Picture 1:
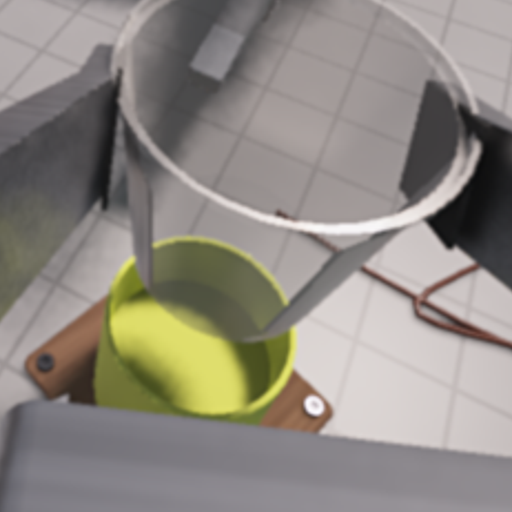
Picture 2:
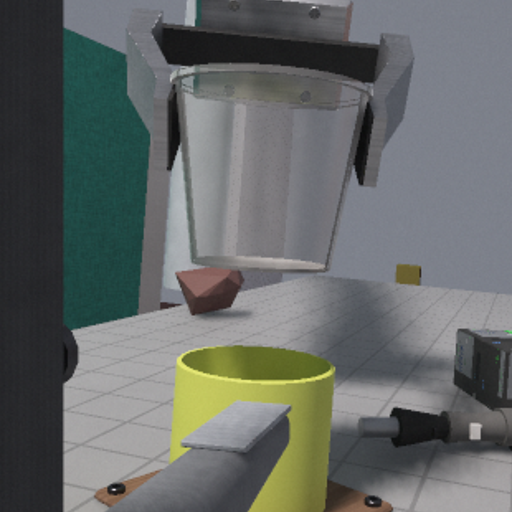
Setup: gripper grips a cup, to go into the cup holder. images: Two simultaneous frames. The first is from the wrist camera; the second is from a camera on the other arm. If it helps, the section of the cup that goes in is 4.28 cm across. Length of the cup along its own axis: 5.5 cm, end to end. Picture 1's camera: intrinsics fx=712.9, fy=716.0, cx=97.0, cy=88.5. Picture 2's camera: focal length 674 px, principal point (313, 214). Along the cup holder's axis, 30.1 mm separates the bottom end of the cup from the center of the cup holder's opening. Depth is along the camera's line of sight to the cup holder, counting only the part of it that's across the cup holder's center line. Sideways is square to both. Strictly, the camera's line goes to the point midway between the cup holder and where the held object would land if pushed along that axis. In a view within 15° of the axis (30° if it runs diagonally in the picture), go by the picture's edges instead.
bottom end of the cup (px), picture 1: (226, 249)
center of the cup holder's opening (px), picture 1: (200, 319)
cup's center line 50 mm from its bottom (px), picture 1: (284, 96)
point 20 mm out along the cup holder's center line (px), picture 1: (215, 279)
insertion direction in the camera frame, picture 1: [-0.06, 0.69, 0.72]
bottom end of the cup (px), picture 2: (261, 265)
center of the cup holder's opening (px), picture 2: (256, 361)
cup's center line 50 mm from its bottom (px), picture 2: (271, 102)
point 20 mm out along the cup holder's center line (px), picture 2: (261, 297)
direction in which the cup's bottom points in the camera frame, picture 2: [-0.07, 1.00, 0.01]
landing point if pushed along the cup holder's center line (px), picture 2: (254, 363)
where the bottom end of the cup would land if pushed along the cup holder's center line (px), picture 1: (203, 312)
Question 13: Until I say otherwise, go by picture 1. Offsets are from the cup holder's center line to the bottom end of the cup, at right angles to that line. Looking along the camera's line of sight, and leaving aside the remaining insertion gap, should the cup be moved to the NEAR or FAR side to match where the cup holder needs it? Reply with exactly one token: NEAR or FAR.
NEAR
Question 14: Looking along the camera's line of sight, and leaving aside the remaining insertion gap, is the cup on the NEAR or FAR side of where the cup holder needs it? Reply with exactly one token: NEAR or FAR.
FAR
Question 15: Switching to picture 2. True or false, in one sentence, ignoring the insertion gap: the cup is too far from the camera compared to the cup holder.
False, it is not too far from the camera.
